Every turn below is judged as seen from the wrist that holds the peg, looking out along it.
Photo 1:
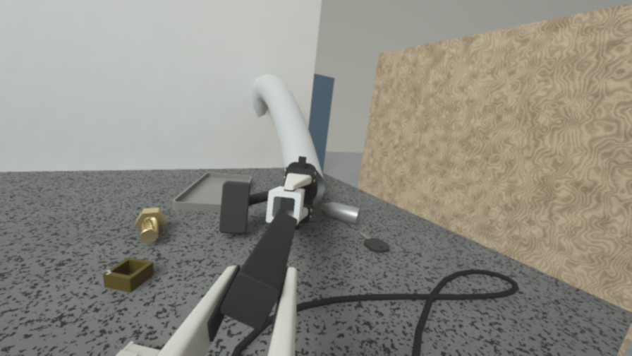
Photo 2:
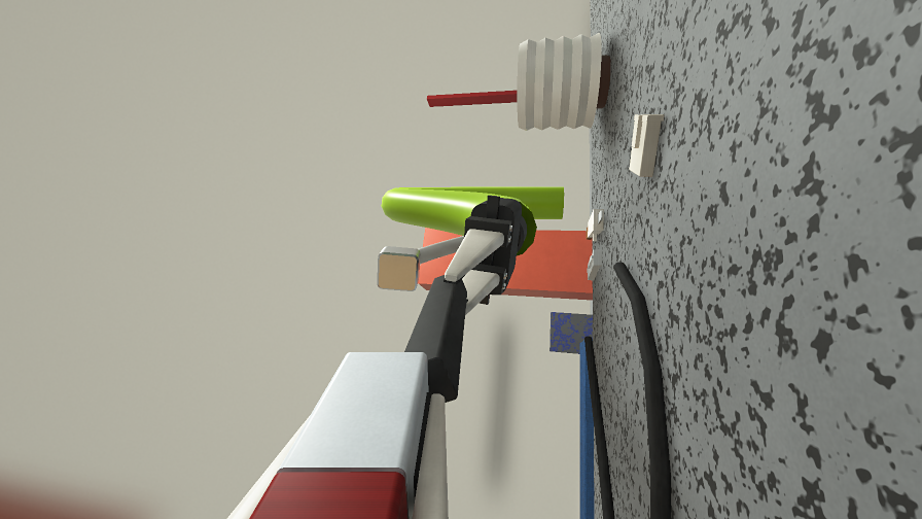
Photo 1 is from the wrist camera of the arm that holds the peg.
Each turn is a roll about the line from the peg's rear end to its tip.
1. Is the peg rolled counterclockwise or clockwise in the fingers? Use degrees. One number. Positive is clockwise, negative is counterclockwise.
26
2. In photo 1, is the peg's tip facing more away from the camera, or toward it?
Away
